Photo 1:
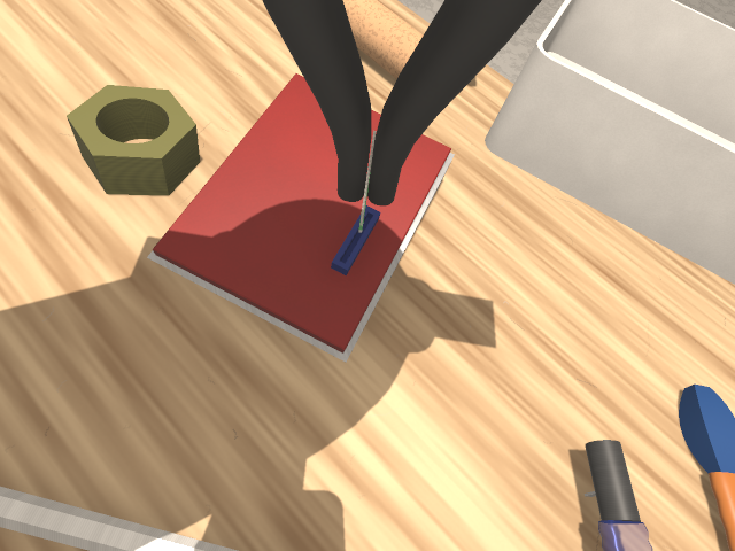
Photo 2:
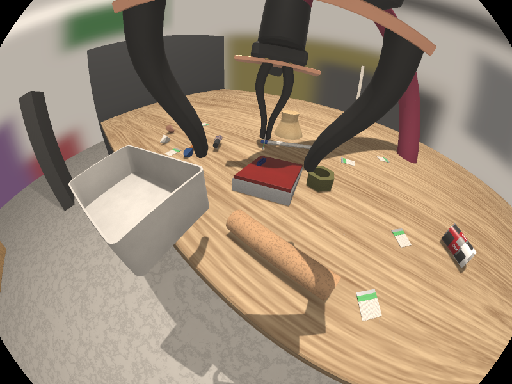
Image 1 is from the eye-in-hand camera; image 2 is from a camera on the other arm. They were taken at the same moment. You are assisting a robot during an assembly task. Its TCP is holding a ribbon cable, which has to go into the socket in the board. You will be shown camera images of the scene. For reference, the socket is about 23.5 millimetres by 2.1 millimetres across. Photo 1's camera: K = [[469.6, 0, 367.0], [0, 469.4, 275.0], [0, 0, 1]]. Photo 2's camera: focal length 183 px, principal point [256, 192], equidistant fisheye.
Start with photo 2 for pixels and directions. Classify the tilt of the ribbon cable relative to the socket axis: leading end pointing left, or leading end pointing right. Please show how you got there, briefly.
Leading end at [263, 149]
20 mm back along its center line: [265, 136]
If it were straight, that would be at [264, 136]
The difference has a component of 0.7 px right
At about 0.67 px/mm, that's 0.7 / 0.67 = 1.0 mm
Its back end leans asin(1.0 / 20) = 3° that way, so its leading end points left
=> Left

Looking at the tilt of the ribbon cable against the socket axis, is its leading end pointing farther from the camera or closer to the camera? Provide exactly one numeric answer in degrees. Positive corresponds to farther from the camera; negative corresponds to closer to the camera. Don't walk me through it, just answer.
-18

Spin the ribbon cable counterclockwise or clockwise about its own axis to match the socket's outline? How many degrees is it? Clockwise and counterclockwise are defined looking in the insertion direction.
Clockwise, 19°

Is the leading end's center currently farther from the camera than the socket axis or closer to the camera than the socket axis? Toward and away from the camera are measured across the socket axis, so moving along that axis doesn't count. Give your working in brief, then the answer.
Photo 2: leading end at [263, 149], socket at [261, 160]
Photo 1: leading end at [365, 199], socket at [357, 236]
Let g be the gap along the axis, d the offset away from photo 2's camera, and s the offset to the right in photo 2
s ≈ 0.1 mm
In photo 2 it looks 16.9 mm out along the axis: 0.95 g + 0.33 d = 16.9
In photo 1 it looks 12.5 mm out along the axis: 0.49 g - 0.87 d - 0.05 s = 12.5
Solving: g = 19.1 mm, d = -3.6 mm
=> Closer

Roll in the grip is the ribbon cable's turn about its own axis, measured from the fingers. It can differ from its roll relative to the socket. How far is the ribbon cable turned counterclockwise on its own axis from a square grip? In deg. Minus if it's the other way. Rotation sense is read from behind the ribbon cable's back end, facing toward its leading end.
-1
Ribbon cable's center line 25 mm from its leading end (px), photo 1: [368, 175]
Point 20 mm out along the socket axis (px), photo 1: [364, 207]
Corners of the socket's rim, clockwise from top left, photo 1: [368, 211], [373, 214], [345, 262], [339, 260]
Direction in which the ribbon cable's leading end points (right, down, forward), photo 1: [-0.04, 0.12, 0.99]
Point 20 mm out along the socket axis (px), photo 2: [263, 148]
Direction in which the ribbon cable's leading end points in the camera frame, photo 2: [-0.16, 0.97, 0.20]
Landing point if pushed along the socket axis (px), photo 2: [261, 161]
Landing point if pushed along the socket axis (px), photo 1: [358, 228]

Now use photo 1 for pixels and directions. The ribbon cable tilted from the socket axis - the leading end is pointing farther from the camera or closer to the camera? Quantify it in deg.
Farther, 18°

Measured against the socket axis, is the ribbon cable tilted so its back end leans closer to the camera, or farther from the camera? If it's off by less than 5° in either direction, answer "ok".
Closer

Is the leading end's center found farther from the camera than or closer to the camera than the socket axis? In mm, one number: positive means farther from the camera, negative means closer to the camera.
+3.6

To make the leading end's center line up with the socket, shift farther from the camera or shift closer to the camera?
Closer
